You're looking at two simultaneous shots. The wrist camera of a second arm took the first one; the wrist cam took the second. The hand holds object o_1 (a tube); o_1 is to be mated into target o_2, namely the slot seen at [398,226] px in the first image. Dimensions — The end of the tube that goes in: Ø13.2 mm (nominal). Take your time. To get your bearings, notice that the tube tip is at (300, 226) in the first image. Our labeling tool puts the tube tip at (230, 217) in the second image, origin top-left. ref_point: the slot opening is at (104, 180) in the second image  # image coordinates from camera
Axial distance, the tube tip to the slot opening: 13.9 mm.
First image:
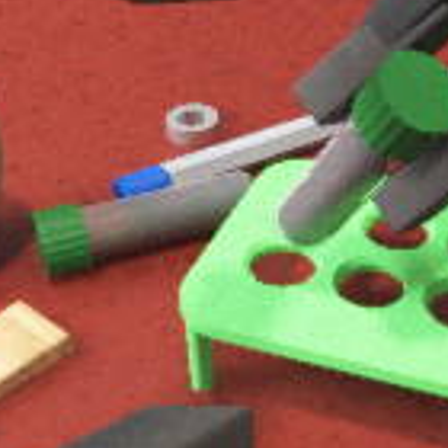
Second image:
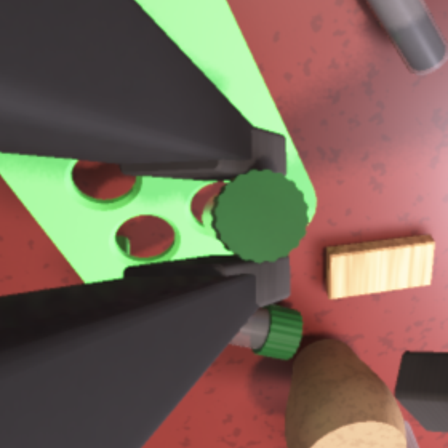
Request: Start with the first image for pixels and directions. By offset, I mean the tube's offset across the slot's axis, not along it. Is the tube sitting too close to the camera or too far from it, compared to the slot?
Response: Too close
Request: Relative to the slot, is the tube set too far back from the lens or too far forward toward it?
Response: Too far forward toward the lens, 18.5 mm.
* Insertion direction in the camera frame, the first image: [-0.06, 0.81, 0.59]
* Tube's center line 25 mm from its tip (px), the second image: (242, 216)
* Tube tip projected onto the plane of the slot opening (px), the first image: (300, 276)
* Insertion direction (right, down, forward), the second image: [-0.31, -0.53, 0.79]
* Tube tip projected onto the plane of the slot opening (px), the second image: (223, 187)
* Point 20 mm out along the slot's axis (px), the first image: (403, 155)
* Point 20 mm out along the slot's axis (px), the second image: (103, 225)
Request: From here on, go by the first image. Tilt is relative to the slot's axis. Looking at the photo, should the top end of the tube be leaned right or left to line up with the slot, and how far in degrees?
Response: Left, 23.9°
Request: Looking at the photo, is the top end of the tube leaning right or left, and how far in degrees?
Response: Right, 23.9°
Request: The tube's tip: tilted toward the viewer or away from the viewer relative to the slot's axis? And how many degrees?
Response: 23.7° away
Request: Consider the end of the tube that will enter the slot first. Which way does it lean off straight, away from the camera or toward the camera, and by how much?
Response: Away from the camera, 23.7°
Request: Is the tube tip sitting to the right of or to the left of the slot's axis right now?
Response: Left
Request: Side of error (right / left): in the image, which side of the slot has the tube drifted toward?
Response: Left
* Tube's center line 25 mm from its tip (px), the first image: (349, 171)
